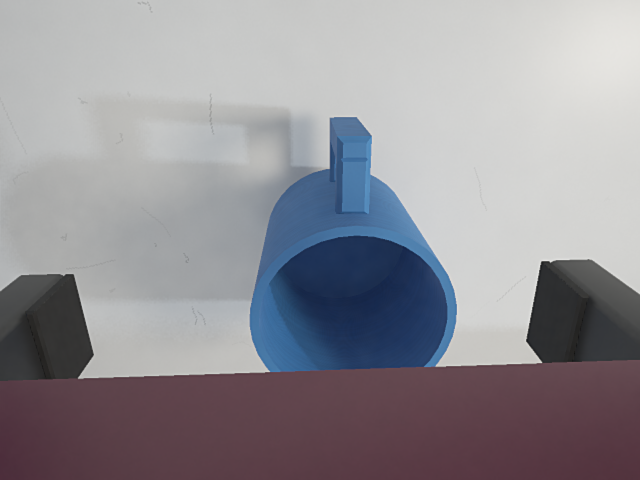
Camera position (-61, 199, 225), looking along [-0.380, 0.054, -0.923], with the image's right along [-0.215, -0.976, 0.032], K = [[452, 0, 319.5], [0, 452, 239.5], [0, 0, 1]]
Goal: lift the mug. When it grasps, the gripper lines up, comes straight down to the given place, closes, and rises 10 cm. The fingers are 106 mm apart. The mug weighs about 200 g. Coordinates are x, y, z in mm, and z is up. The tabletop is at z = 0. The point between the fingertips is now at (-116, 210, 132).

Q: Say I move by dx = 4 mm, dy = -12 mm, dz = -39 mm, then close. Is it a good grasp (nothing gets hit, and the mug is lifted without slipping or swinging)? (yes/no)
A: no

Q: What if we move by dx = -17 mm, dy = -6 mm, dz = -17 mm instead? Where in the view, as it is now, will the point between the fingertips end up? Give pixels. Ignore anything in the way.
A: (344, 324)
